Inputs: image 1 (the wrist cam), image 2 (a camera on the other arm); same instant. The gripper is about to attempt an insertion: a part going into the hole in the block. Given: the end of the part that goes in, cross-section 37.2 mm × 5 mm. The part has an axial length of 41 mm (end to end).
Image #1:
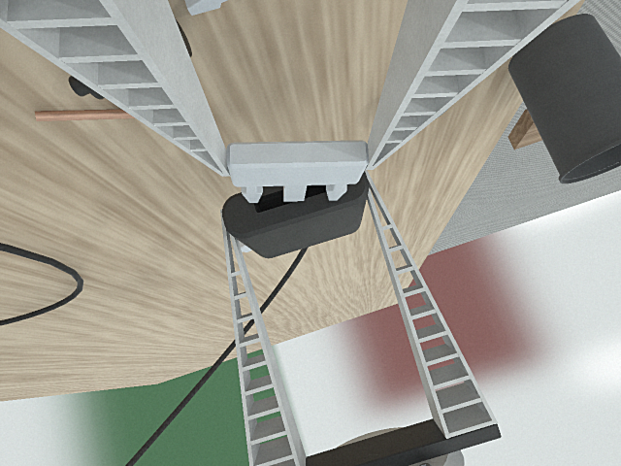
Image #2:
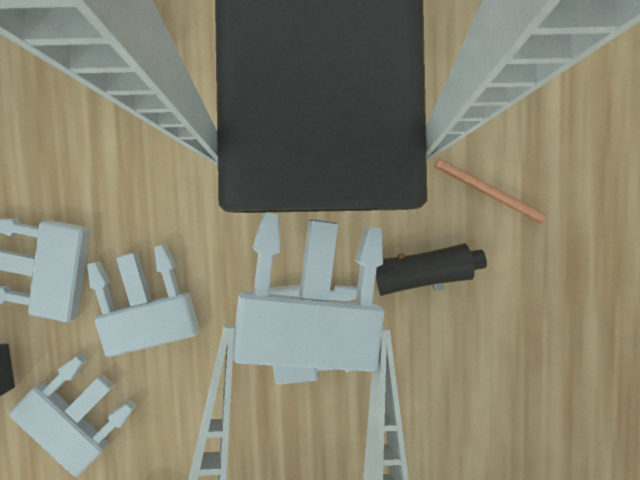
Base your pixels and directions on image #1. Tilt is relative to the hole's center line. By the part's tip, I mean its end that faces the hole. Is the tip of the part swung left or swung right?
It's swung left.
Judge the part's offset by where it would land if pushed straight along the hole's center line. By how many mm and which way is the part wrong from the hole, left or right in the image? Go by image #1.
4 mm left
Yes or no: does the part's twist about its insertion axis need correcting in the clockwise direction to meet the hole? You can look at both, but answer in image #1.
No
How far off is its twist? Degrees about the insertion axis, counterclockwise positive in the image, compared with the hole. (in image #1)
-14
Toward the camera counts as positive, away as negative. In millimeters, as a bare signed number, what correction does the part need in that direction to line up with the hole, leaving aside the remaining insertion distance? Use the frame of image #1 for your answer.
-1
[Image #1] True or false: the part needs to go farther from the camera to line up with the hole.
True
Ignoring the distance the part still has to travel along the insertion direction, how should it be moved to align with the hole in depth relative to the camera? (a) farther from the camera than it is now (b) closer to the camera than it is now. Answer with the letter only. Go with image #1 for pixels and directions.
a
